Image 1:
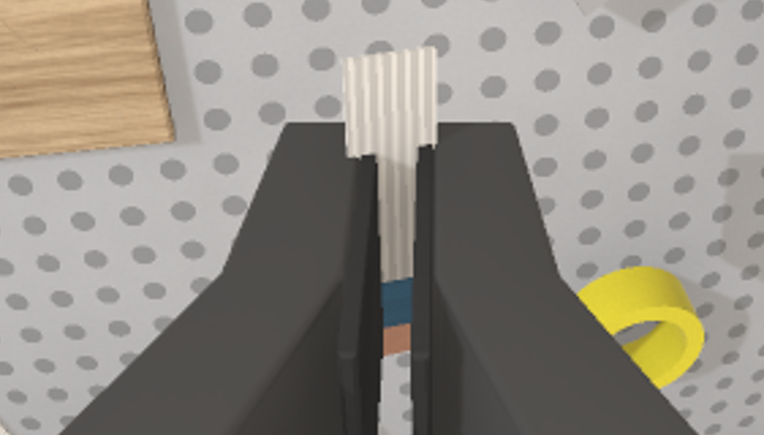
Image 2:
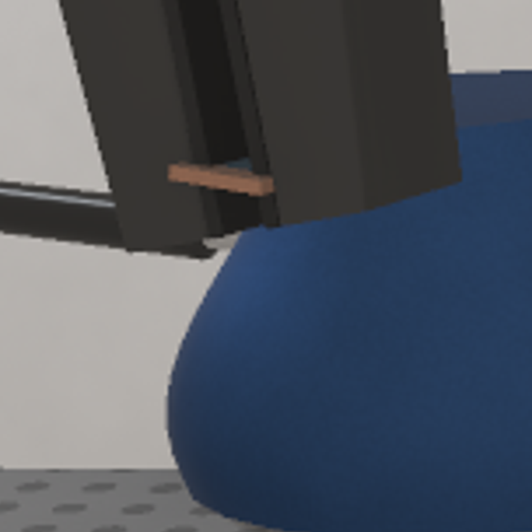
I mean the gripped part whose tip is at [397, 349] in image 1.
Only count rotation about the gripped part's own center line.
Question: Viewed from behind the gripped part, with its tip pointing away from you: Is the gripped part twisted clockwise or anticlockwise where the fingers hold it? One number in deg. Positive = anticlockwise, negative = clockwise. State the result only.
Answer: 19

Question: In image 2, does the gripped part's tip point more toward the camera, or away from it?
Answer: toward
